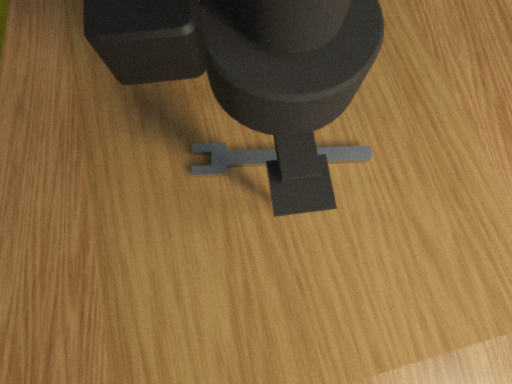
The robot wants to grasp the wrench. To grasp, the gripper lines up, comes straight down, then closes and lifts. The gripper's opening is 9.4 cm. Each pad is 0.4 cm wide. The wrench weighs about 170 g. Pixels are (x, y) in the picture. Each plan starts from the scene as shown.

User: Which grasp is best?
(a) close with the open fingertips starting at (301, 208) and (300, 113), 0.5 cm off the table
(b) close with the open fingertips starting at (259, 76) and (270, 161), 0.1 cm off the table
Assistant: (a)

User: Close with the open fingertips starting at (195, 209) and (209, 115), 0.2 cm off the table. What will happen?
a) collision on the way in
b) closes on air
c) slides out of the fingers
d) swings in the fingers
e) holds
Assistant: e

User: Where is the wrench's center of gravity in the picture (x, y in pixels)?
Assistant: (273, 157)

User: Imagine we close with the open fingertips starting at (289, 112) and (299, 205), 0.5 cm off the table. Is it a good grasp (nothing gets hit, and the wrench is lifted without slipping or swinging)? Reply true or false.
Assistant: true

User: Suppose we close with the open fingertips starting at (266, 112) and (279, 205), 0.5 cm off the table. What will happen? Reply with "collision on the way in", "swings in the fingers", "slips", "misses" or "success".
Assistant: success

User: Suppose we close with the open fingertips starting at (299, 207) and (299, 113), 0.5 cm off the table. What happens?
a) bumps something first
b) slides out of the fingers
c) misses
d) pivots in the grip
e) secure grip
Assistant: e
